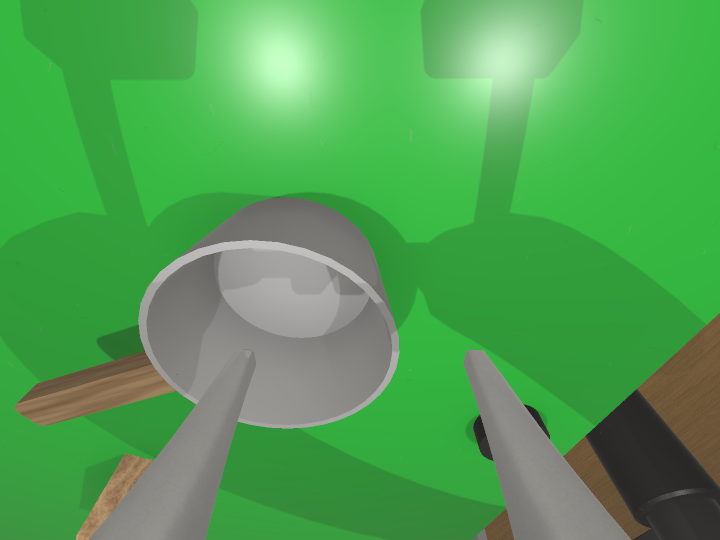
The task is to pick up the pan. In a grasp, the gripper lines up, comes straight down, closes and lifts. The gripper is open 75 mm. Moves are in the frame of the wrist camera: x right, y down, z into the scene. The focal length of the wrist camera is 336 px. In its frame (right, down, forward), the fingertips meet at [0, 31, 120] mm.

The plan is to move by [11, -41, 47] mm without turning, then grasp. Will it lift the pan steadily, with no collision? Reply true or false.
false

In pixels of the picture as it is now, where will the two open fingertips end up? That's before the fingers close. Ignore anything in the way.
[306, 250] and [457, 250]

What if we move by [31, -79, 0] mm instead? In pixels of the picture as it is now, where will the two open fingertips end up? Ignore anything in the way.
[341, 137] and [551, 137]

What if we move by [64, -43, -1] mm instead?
[433, 237] and [644, 237]
